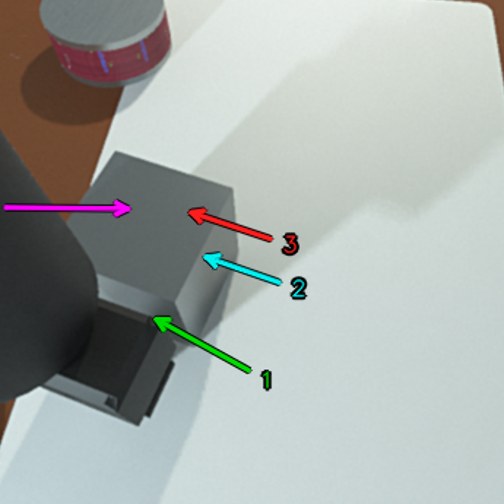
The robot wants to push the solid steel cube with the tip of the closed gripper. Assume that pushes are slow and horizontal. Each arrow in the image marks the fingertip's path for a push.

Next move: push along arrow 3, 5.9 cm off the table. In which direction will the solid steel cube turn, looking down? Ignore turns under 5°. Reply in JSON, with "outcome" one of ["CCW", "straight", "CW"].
{"outcome": "CCW"}
